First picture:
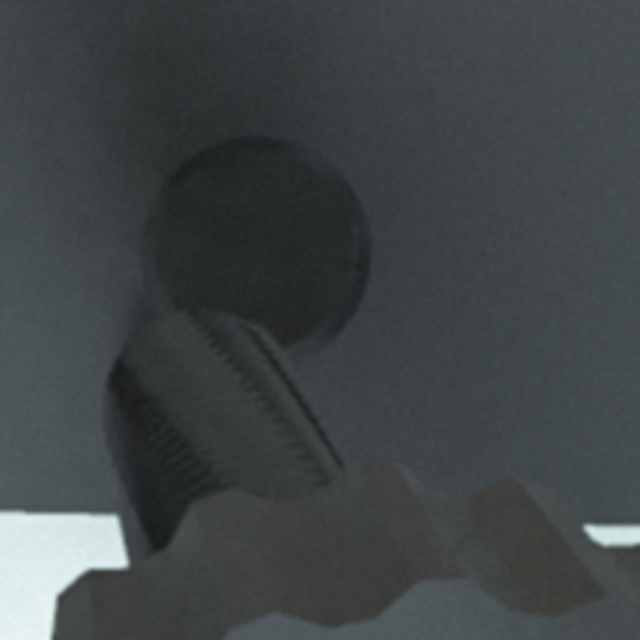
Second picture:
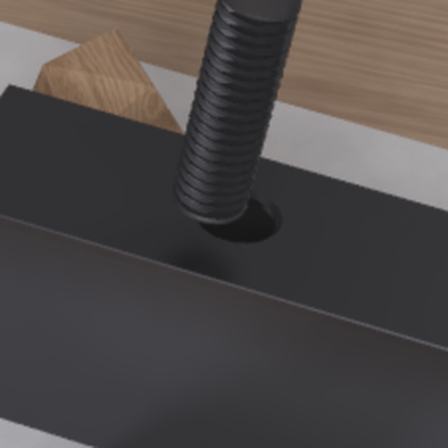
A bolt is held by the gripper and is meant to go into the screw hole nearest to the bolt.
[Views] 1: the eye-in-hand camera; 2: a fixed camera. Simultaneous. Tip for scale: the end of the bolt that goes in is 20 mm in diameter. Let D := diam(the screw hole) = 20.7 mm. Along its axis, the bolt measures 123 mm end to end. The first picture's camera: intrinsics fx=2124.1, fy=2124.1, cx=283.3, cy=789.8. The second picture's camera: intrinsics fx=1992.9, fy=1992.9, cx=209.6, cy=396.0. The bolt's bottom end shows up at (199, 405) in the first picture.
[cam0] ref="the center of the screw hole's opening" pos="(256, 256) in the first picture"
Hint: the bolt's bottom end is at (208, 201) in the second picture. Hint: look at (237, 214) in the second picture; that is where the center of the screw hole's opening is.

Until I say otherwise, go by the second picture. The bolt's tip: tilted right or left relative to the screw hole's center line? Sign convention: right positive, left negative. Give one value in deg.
-4
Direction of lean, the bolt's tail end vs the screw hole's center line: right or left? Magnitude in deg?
4° right
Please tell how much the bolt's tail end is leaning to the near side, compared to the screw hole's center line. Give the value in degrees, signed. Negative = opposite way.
0
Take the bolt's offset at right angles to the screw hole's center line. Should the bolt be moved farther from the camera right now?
Yes
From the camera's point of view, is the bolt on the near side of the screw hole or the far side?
The near side.
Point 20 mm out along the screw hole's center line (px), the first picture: (263, 298)
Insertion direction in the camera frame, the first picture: [-0.05, -0.42, 0.90]
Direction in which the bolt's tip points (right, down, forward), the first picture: [-0.12, -0.42, 0.90]
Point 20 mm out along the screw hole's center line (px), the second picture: (248, 153)
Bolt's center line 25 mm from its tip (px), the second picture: (228, 122)
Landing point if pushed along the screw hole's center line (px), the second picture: (203, 236)
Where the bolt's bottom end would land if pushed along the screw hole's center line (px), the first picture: (198, 377)
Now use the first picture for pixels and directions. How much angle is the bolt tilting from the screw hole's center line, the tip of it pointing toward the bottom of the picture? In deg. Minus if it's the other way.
0
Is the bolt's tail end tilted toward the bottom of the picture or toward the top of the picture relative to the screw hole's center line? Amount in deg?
0°
